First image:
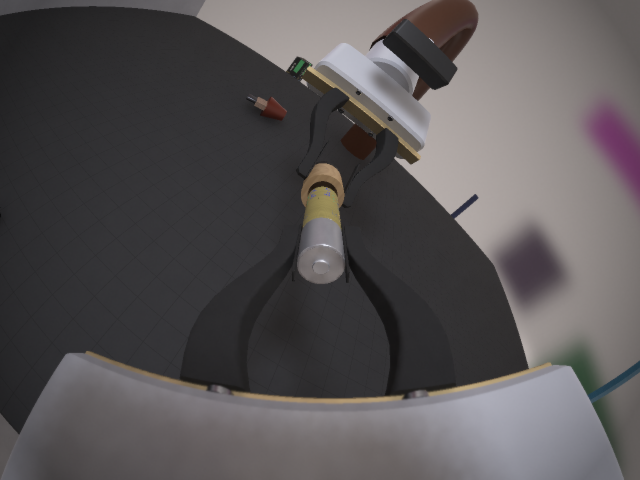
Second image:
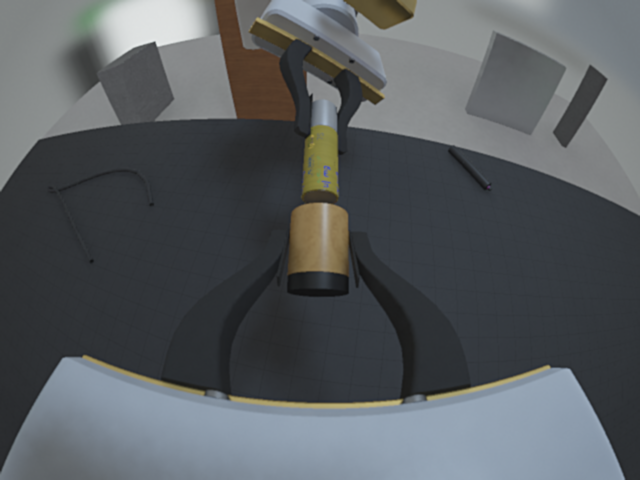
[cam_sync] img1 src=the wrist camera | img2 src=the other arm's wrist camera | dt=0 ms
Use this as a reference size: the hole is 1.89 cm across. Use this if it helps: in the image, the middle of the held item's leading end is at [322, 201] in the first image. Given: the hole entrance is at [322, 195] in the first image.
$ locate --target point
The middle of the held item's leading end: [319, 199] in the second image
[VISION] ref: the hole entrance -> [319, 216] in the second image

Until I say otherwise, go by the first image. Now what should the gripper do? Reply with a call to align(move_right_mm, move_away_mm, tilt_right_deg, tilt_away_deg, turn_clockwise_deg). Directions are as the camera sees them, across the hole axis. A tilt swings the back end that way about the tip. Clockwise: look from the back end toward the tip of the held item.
align(0.0, 0.0, 0, 0, 0)
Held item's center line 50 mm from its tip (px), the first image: [321, 245]
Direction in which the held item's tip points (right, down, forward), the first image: [0.02, -0.48, 0.88]
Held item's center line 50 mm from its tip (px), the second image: [321, 126]
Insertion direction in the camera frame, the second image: [-0.02, 0.93, -0.36]
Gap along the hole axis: 9.4 mm
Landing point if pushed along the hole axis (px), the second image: [319, 216]
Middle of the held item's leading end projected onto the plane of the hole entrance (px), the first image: [322, 195]
